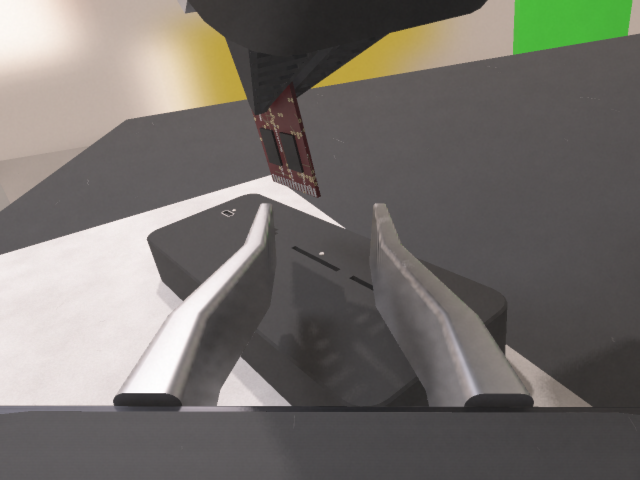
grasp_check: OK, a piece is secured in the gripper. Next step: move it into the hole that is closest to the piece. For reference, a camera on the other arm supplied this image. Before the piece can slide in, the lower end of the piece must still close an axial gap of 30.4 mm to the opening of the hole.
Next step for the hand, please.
Tilt the piece's top 5 degrees right and 4 degrees away from the camera, pivoting on its tip. Shift the piece 2.5 mm right and 4.4 mm toward the camera. Then guide it straight in.
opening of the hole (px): (314, 257)
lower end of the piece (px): (295, 188)
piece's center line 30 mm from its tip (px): (275, 116)
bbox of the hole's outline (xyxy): [290, 245, 340, 271]
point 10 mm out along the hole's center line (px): (310, 237)
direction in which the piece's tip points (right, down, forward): [0.22, 0.83, 0.52]
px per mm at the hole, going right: 2.4
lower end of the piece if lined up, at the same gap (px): (302, 191)
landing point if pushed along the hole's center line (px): (307, 254)
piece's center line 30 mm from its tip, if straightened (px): (281, 113)
